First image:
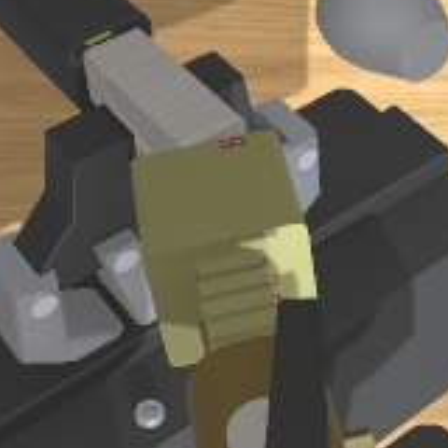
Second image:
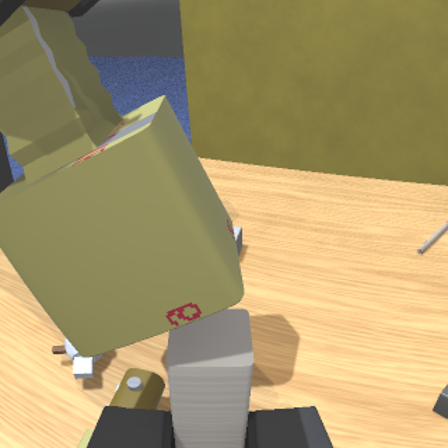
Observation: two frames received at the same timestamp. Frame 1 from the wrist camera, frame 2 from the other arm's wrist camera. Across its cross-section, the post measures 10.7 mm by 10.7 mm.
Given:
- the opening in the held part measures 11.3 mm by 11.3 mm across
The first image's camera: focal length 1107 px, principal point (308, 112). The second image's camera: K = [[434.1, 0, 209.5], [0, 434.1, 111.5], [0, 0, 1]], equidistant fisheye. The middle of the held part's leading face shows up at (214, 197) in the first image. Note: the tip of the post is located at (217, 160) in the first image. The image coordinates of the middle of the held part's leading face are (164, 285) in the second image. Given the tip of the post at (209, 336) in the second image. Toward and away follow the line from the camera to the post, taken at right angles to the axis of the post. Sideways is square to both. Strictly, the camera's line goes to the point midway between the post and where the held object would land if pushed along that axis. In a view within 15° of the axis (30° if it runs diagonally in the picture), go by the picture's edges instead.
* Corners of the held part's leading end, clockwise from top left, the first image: (128, 157), (276, 126), (293, 235), (156, 265)
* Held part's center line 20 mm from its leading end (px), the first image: (236, 299)
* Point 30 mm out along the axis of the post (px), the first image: (350, 283)
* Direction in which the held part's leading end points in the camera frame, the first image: [-0.21, -0.57, 0.79]
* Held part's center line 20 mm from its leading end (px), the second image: (78, 145)
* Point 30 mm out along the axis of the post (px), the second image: (209, 113)
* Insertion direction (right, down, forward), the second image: [0.00, 0.96, 0.30]
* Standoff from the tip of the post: 7 mm
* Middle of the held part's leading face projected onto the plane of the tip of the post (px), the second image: (167, 326)
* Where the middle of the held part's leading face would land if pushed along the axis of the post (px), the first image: (184, 169)
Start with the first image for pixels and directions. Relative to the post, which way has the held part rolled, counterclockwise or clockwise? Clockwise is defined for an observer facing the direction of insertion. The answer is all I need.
Counterclockwise
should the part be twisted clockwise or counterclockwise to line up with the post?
clockwise
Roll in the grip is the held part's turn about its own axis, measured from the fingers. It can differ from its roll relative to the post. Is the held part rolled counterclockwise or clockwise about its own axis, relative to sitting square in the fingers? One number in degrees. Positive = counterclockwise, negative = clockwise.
+6
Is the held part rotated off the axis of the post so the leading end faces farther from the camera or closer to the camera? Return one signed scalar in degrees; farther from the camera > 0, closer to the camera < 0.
+18
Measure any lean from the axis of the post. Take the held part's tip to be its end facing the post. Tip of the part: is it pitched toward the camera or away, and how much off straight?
Away, 18°
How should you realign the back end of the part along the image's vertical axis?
Tilt it up
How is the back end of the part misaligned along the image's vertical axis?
Tilted down
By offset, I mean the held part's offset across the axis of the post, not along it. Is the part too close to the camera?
Yes.
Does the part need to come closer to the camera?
No.
